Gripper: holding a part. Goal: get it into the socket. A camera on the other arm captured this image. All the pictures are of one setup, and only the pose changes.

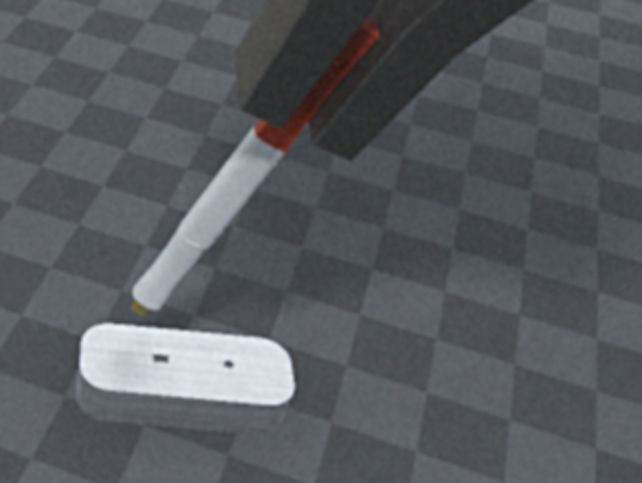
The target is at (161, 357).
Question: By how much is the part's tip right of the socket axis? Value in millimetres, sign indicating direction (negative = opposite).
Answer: -8.1

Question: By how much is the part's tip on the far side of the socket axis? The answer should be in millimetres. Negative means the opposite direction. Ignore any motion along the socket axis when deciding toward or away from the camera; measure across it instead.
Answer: 6.3

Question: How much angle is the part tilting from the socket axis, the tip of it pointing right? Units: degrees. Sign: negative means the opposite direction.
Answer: -21

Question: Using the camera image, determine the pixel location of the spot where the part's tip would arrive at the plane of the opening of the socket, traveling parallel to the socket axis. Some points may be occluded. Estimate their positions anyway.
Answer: (132, 333)

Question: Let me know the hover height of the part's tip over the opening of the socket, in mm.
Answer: 8.3 mm

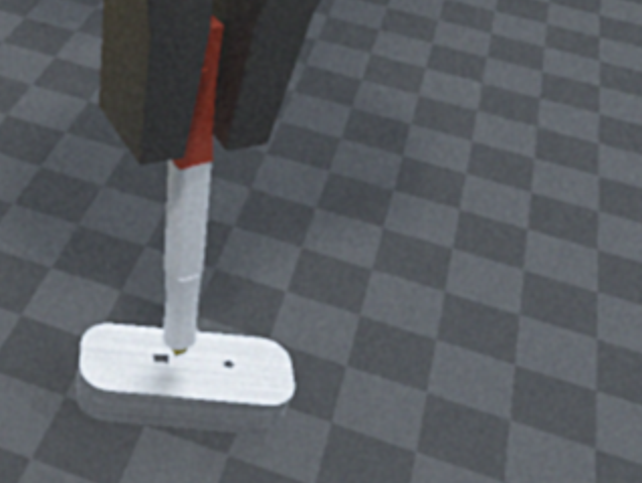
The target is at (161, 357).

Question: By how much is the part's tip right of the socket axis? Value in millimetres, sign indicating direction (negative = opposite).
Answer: 3.9

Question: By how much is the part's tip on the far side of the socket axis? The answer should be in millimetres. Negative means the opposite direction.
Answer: -0.3

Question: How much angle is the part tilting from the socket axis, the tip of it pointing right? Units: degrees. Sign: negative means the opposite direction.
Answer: 7

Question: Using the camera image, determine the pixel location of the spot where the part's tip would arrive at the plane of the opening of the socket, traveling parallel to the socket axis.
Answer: (176, 362)

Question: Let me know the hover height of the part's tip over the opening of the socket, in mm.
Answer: 3.4 mm

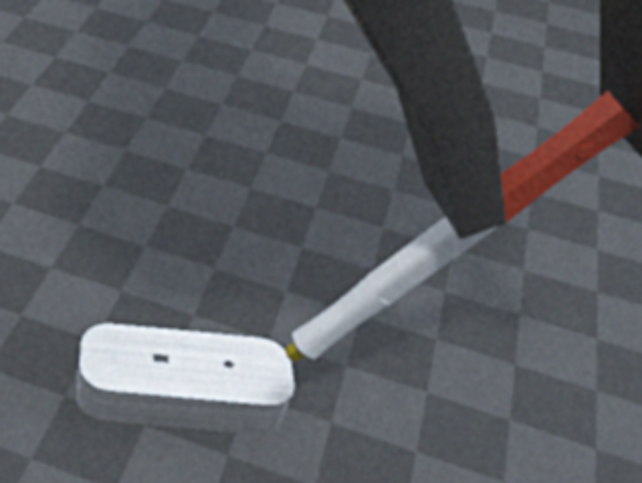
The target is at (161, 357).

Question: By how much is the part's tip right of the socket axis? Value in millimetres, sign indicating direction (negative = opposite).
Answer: 29.3

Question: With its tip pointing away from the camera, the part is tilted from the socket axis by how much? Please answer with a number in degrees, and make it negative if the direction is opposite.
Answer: -13

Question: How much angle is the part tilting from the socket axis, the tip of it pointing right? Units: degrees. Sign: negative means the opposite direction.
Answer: -31

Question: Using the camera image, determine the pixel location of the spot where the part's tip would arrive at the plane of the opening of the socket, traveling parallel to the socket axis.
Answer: (282, 374)

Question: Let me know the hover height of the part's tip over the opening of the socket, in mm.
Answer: 6.3 mm

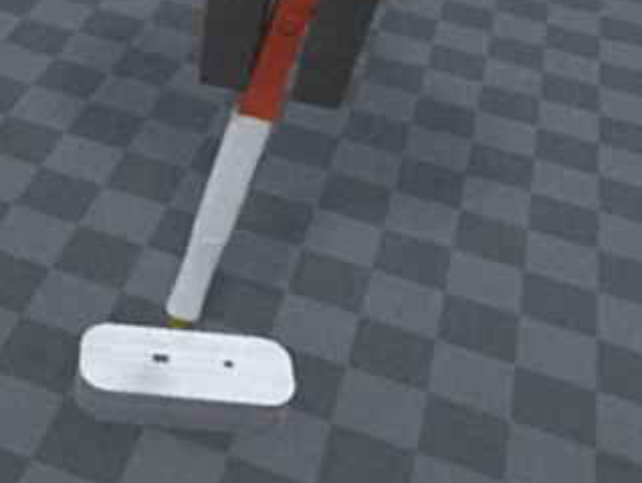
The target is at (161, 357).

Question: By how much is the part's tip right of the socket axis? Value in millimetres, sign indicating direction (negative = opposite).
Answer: 2.0

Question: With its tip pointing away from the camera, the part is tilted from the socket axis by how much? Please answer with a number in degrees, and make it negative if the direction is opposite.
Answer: -9

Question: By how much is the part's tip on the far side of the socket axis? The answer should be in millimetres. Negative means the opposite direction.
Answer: 2.7

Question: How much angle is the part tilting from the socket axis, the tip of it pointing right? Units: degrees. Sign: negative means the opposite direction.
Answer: -5

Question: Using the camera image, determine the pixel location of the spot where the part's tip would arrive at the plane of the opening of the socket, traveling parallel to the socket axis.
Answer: (170, 352)

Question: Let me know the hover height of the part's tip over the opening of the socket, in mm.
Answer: 8.9 mm

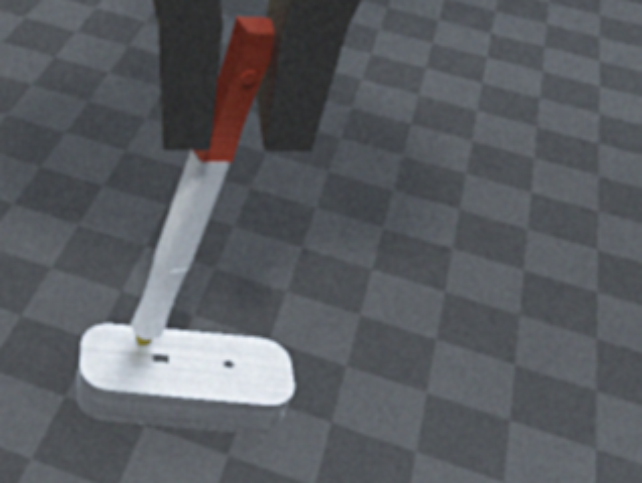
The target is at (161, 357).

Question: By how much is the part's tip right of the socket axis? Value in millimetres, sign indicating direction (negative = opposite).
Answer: -5.4

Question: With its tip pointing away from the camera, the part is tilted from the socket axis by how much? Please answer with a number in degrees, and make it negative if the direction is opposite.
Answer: -3

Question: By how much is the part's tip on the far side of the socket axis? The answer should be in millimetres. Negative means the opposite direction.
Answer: 3.3

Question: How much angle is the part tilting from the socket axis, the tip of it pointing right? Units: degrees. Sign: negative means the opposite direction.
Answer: -6

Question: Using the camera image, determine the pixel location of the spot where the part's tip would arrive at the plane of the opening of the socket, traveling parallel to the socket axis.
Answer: (141, 343)

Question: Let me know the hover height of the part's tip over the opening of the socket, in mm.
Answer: 0.3 mm

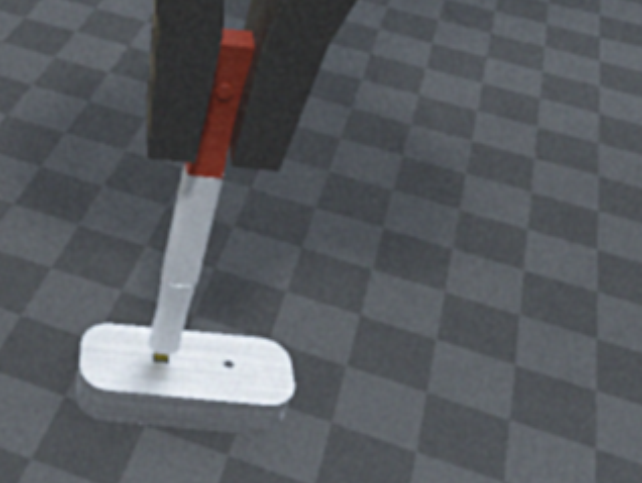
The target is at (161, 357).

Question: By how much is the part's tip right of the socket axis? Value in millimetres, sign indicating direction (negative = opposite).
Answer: 0.0

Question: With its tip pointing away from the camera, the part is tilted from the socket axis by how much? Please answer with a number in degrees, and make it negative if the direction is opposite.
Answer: 0

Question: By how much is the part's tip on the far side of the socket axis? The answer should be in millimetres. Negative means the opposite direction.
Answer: 0.0

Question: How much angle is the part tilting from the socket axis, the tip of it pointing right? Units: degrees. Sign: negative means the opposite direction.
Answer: 0

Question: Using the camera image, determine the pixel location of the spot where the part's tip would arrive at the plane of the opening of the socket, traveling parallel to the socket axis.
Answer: (161, 357)

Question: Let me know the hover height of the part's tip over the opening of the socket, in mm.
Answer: 0.2 mm

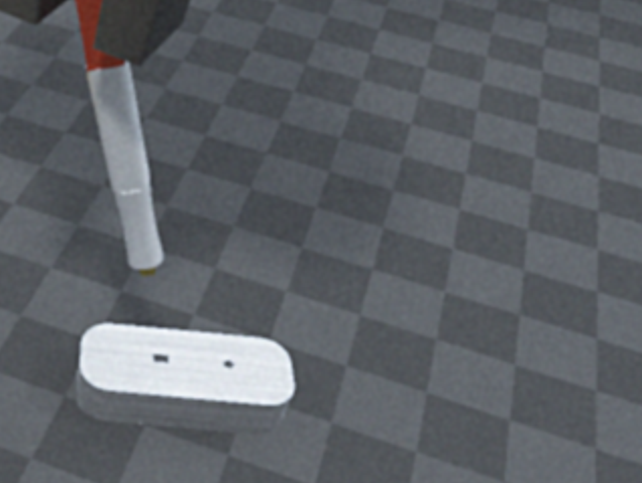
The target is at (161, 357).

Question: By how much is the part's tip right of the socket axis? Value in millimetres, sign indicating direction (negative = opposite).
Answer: -7.0

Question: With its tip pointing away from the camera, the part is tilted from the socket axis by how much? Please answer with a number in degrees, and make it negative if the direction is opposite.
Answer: 5

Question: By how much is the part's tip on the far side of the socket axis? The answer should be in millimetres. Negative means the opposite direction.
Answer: 3.2

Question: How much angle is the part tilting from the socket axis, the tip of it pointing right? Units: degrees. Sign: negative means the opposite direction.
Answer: 16

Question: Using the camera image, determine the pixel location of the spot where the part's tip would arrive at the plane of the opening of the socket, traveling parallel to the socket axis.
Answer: (135, 343)

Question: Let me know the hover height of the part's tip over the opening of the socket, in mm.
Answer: 23.4 mm

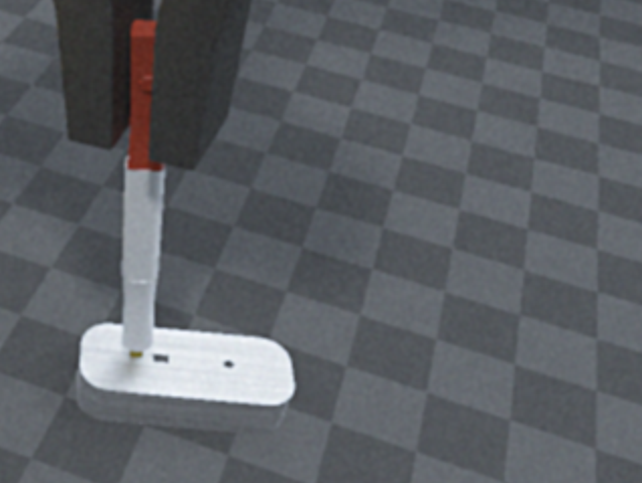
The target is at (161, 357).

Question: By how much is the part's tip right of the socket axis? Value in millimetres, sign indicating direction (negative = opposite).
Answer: -6.1

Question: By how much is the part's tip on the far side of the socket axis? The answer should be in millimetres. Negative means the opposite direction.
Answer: -1.3

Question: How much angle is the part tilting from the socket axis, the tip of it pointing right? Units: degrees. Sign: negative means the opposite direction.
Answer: 6

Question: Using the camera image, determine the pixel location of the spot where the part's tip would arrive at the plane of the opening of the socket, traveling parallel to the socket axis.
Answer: (135, 356)

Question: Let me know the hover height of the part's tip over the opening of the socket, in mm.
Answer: 0.5 mm
